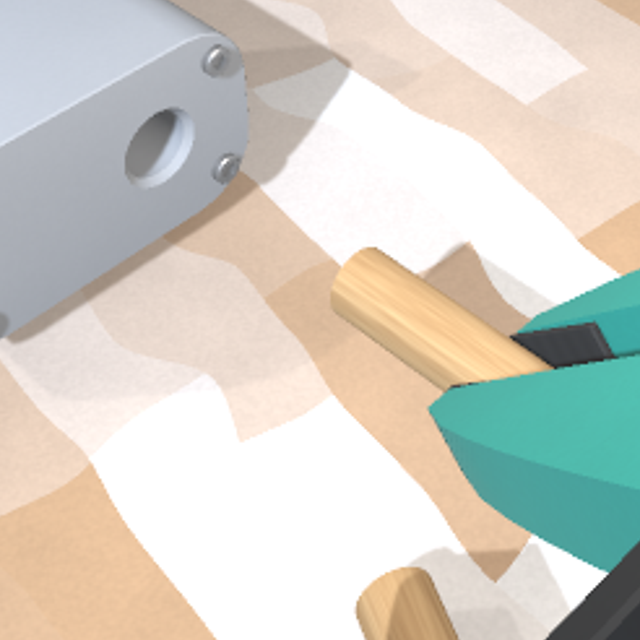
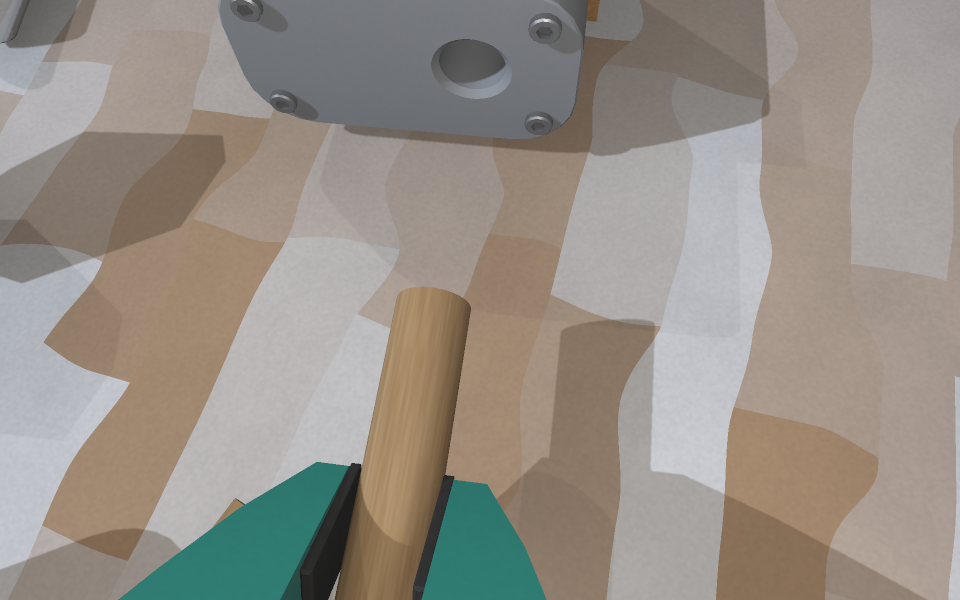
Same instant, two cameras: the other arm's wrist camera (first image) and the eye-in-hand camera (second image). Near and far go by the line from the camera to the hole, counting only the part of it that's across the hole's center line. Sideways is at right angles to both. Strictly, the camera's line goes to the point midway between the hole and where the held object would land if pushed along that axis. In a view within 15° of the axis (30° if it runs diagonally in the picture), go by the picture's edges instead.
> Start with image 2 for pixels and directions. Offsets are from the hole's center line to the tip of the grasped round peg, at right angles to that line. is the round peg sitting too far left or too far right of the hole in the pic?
too far right
